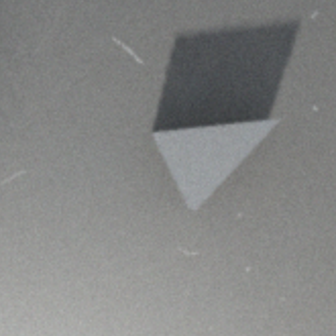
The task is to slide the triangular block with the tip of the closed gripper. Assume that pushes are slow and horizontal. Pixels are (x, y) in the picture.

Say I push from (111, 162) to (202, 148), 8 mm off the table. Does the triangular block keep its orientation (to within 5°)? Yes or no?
No
